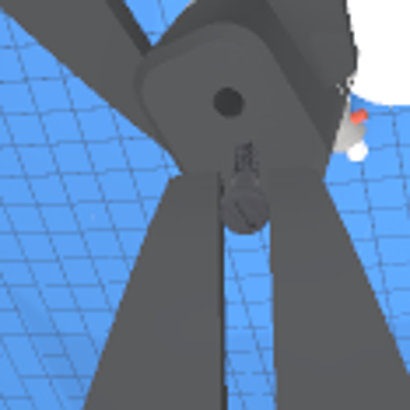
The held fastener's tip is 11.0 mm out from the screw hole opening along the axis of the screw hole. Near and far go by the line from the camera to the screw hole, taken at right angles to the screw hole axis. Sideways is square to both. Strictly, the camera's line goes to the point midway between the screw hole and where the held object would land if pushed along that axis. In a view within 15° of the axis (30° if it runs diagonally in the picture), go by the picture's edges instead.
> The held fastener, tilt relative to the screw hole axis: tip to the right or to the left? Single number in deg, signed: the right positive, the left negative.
-8
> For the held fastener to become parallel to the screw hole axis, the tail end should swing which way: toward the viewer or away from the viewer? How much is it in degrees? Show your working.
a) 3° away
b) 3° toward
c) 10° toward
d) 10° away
Tip at (246, 151)
20 mm back along its center line: (244, 213)
If it were straight, that would be at (210, 226)
The difference has a component of 24.6 px toward the viewer
At about 7.25 px/mm, that's 24.6 / 7.25 = 3.4 mm
Its tail end leans asin(3.4 / 20) = 10° that way, so its tip points away from the viewer
So: d
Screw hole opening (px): (228, 102)
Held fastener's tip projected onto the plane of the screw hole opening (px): (262, 116)
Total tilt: 13°
